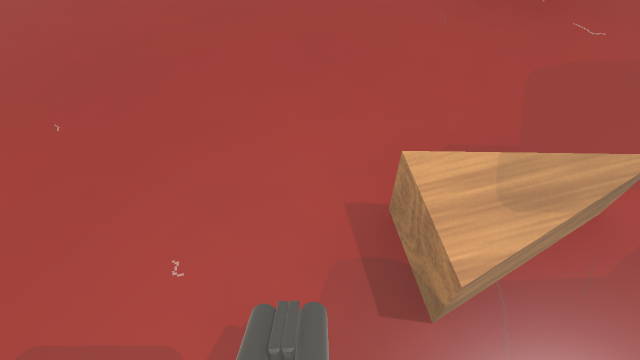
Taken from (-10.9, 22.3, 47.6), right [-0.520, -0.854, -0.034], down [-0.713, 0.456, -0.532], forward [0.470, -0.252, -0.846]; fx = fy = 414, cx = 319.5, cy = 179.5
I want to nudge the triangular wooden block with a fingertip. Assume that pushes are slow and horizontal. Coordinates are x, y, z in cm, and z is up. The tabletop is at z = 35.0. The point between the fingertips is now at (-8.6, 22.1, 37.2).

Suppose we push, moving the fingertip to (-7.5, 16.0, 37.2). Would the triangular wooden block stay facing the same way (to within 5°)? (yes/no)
no

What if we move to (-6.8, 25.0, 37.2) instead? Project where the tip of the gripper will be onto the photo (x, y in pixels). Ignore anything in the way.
(149, 337)
